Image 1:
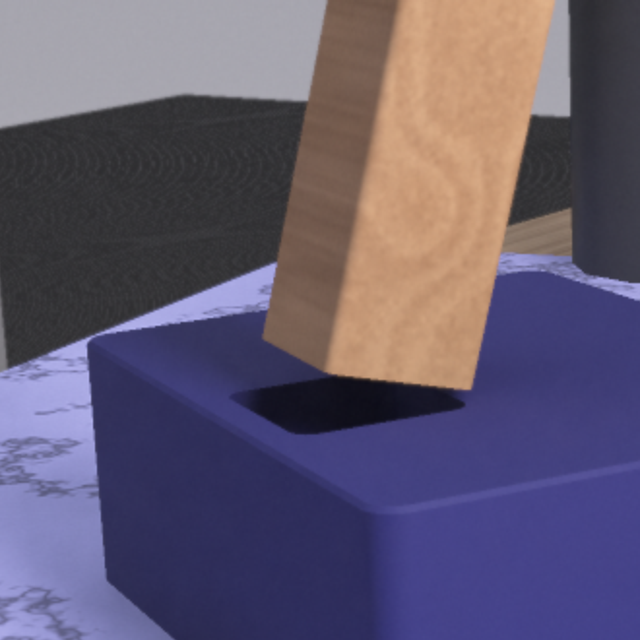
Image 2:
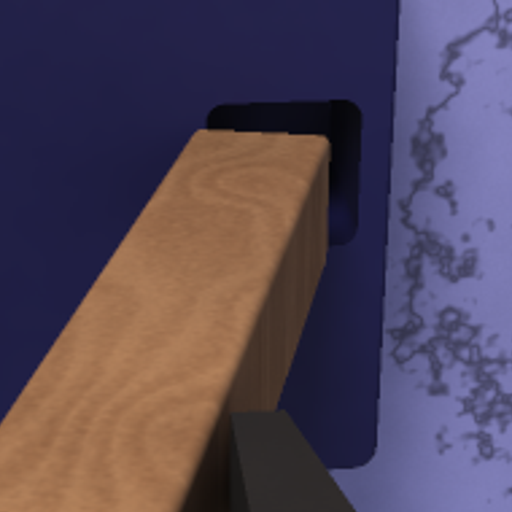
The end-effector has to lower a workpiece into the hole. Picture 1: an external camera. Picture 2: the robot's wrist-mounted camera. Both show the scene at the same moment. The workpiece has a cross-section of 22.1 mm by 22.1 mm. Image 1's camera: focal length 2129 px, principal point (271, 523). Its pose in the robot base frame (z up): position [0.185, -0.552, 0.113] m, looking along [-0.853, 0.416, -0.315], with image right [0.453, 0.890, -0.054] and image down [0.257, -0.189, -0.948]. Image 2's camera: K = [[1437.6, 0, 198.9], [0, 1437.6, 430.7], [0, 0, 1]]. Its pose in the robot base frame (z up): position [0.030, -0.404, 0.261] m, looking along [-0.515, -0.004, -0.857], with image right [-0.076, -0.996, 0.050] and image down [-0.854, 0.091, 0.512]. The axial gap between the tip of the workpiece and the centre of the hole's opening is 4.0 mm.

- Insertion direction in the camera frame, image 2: [-0.05, -0.51, 0.86]
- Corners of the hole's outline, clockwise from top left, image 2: (205, 104), (362, 99), (357, 245), (207, 250)
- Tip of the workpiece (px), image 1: (365, 363)
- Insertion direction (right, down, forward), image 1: [0.05, 0.95, 0.31]
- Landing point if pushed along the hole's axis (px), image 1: (366, 392)
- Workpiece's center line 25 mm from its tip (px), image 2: (231, 258)
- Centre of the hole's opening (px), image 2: (283, 176)
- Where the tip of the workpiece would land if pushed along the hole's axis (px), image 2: (258, 189)
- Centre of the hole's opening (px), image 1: (345, 400)

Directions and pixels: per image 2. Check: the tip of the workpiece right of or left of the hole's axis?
Left

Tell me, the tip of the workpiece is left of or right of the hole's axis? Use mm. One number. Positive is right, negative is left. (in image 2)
-4.5
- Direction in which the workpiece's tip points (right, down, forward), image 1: [-0.19, 0.96, 0.23]
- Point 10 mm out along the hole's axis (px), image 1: (342, 327)
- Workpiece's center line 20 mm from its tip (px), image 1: (395, 215)
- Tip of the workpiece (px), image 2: (260, 198)

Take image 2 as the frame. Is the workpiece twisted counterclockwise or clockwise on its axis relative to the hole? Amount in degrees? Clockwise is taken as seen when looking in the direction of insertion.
0 deg

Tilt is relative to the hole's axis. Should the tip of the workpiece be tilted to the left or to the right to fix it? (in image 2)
The tip should be tilted to the left.

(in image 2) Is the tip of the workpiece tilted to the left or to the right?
The tip is tilted to the right.
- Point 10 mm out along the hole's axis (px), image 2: (289, 199)

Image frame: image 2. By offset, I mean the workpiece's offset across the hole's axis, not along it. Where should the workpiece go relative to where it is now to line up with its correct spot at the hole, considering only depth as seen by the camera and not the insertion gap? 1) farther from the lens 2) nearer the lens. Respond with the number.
2

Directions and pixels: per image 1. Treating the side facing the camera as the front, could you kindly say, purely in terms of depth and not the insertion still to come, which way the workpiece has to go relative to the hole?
Toward the front
